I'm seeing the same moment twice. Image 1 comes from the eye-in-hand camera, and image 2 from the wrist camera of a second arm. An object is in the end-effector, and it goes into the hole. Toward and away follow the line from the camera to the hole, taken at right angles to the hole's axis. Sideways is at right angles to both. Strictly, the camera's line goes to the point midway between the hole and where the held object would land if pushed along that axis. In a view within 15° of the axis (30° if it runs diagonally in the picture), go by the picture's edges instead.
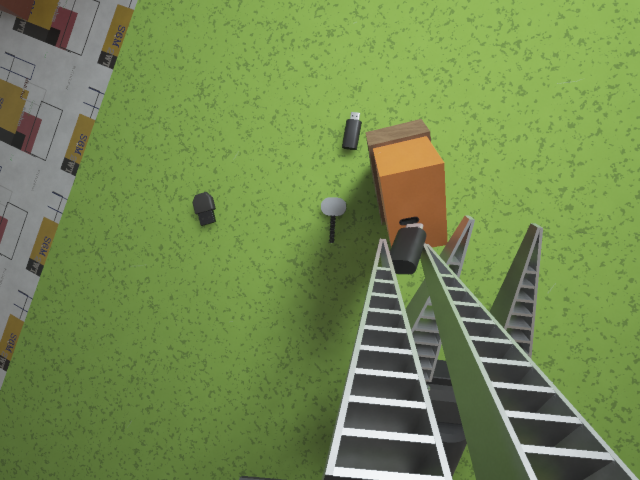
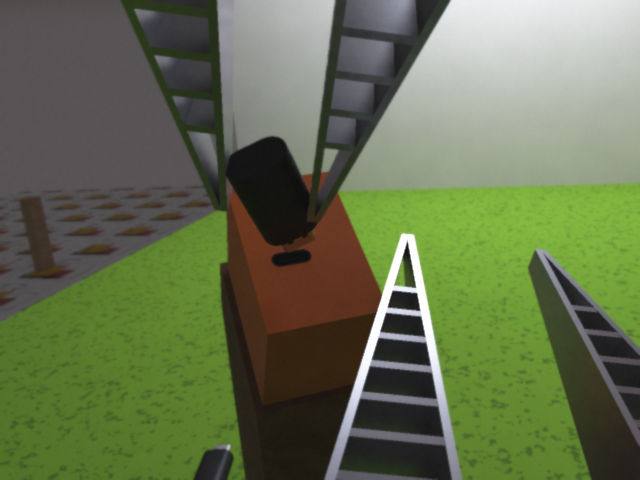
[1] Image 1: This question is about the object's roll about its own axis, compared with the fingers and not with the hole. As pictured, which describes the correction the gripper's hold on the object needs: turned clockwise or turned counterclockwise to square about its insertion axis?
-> It needs to be turned clockwise.

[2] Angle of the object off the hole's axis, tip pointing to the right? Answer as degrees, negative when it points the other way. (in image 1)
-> +21.5

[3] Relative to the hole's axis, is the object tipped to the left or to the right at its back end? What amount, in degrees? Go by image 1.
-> Left, 21.5°

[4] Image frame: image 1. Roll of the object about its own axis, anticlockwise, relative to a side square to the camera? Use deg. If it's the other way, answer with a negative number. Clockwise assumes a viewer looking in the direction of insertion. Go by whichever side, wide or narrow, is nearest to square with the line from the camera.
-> +24.3
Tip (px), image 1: [414, 225]
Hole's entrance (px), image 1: [409, 221]
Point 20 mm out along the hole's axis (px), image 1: [416, 244]
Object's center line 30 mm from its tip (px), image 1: [400, 265]
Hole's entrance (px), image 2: [291, 257]
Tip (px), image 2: [300, 243]
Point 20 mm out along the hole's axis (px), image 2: [297, 201]
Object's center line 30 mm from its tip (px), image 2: [256, 161]
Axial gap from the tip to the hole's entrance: 4.9 mm
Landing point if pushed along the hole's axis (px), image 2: [298, 256]
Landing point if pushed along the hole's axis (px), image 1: [412, 220]
